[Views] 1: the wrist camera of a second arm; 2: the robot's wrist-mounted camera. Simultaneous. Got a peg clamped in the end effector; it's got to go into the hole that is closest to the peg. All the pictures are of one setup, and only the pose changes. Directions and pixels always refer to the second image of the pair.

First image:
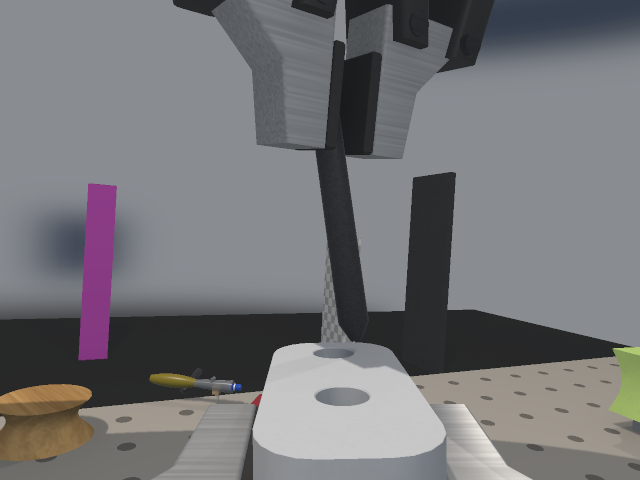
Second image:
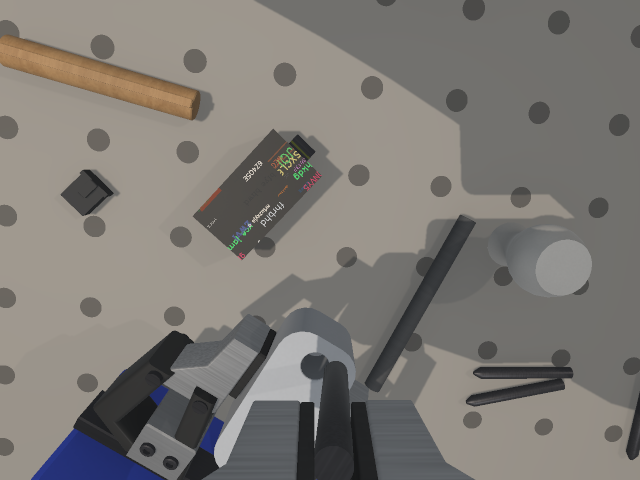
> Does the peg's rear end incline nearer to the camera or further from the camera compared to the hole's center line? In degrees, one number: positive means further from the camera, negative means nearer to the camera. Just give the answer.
-10
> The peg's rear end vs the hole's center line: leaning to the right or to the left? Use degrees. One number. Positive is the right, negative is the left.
-2
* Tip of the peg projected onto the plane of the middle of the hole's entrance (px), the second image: (335, 366)

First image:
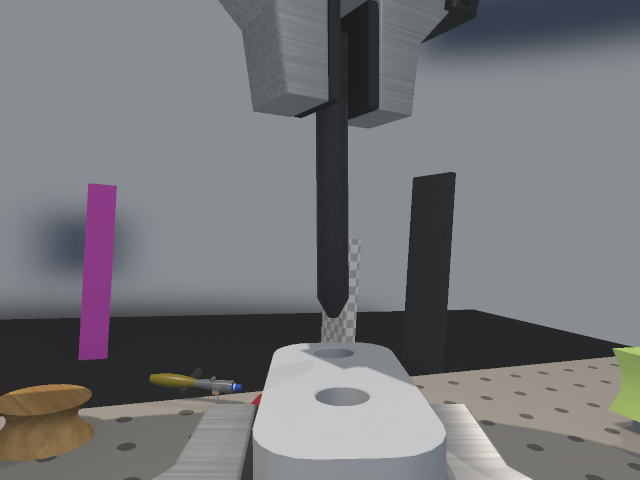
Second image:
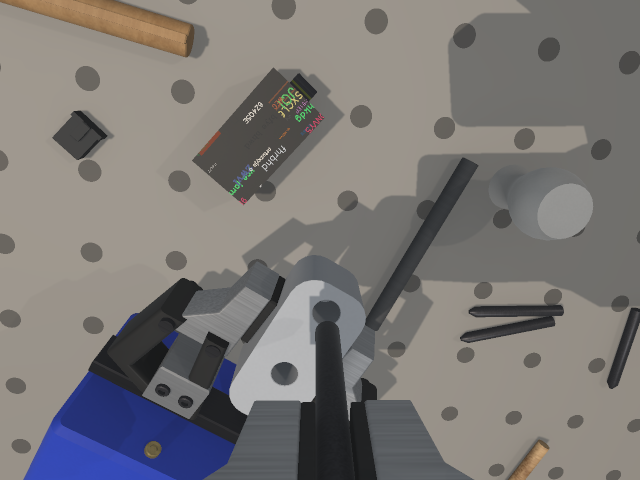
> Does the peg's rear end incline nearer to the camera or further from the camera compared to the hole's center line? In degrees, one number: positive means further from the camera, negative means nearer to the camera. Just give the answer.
0
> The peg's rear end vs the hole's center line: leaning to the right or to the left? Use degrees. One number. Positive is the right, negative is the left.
0
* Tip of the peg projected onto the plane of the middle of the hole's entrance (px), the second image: (326, 313)

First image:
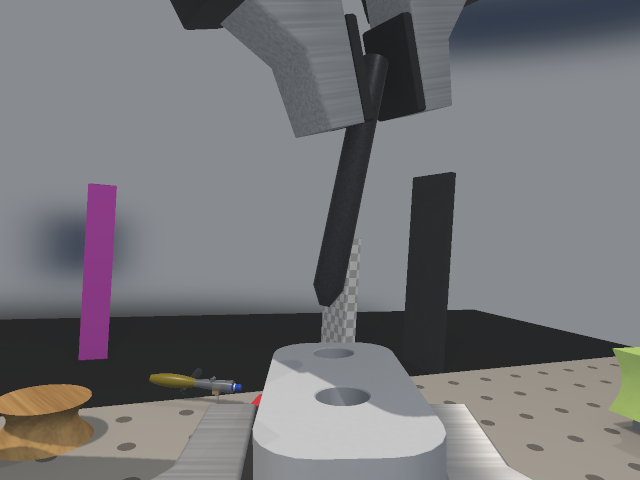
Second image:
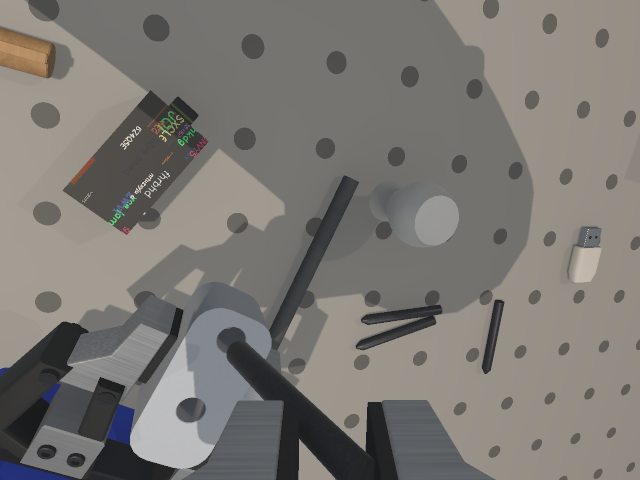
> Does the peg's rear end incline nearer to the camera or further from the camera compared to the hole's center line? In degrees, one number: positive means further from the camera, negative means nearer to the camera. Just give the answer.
0
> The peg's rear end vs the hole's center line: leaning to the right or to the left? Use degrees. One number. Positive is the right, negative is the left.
16
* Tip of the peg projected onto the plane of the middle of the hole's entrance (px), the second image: (229, 331)

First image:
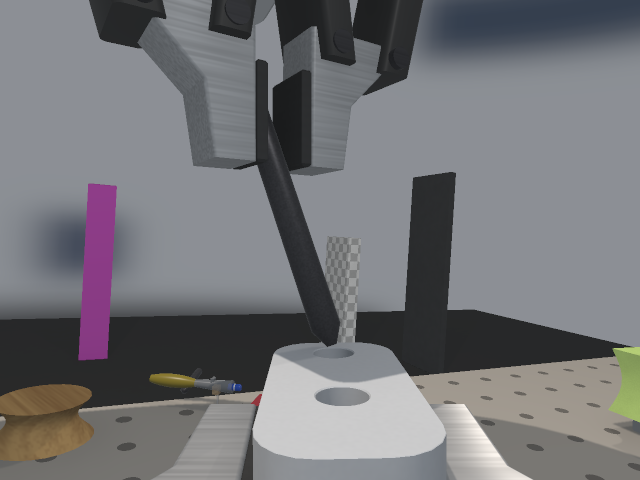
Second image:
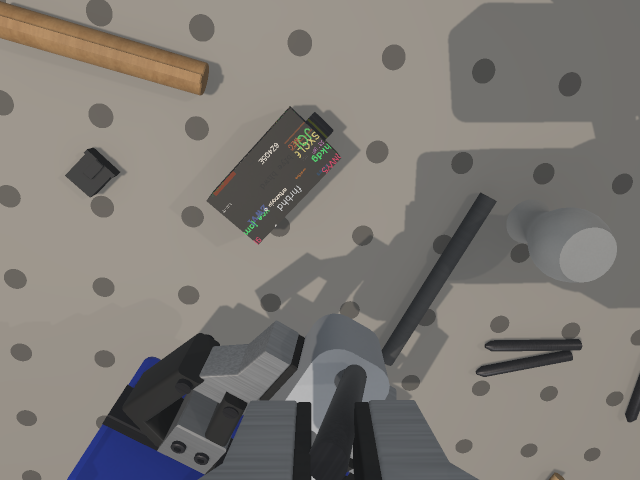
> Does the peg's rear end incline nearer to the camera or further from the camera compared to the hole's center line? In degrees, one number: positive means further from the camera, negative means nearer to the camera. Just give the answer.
-20
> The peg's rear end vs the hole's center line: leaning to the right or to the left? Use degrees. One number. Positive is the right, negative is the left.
-7
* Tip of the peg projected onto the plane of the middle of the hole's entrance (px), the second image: (355, 371)

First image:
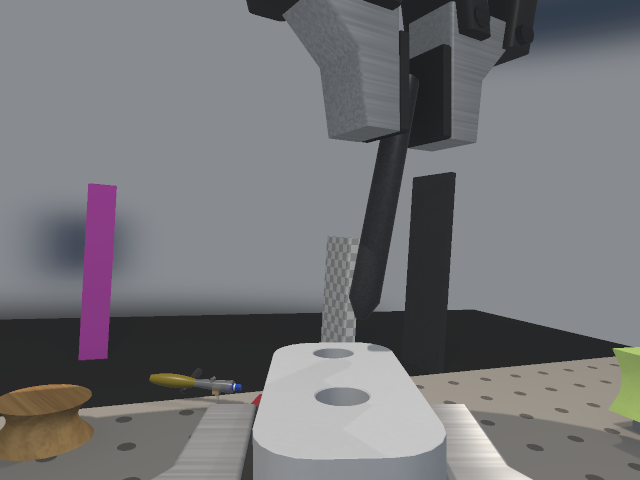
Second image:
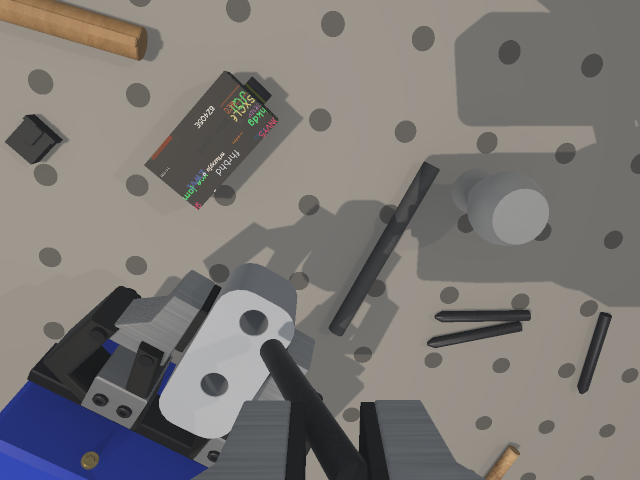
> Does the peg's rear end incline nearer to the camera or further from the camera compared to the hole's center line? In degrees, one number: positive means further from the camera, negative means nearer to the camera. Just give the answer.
-11
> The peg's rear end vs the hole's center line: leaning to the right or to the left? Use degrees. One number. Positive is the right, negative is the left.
17
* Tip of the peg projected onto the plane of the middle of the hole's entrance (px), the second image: (270, 332)
